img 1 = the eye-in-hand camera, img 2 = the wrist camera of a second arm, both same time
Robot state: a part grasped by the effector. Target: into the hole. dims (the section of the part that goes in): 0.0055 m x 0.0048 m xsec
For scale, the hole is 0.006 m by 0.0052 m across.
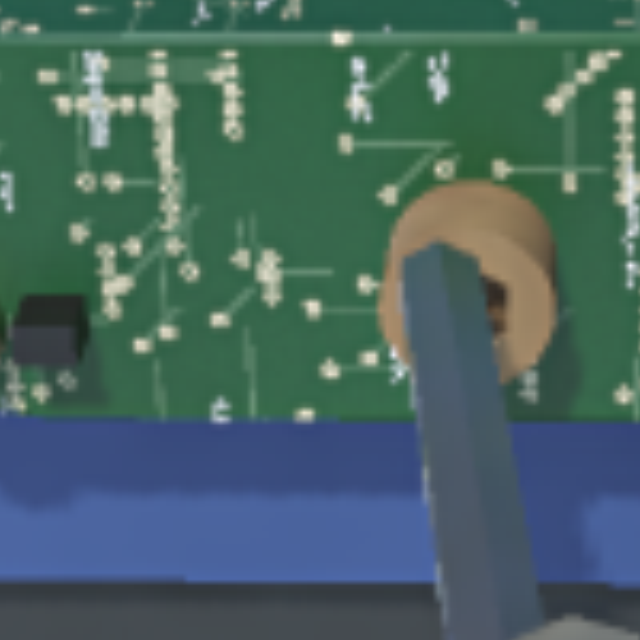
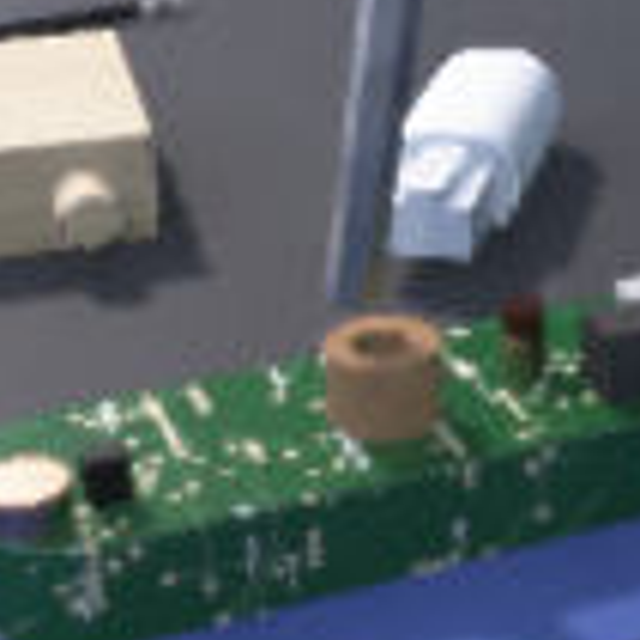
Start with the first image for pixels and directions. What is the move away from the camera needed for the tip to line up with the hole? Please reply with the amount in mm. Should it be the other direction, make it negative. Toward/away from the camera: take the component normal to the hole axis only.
+3.4
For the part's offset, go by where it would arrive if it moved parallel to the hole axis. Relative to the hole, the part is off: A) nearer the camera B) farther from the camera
A
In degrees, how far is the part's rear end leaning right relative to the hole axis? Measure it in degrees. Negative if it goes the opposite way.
+9
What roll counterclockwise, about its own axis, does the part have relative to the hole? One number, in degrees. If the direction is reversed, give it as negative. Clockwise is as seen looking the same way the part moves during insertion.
-1
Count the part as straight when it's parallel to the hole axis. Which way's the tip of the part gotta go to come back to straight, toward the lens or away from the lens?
Away
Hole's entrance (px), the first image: (466,310)
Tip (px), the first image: (438,275)
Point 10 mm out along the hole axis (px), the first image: (457,381)
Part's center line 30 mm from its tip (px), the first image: (484,568)
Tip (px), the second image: (351,300)
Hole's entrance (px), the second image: (381,341)
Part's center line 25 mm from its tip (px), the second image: (384,54)
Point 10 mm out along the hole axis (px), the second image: (376,243)
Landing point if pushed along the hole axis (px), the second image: (353,329)
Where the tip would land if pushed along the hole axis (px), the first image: (441,256)
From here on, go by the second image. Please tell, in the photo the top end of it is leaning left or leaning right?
right
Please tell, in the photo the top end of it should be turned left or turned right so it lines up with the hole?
left
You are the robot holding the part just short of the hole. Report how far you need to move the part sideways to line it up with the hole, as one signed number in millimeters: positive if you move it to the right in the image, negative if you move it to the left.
+2.6 mm
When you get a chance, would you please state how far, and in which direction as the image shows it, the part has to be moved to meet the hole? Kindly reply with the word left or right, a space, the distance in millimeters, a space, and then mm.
right 2.6 mm
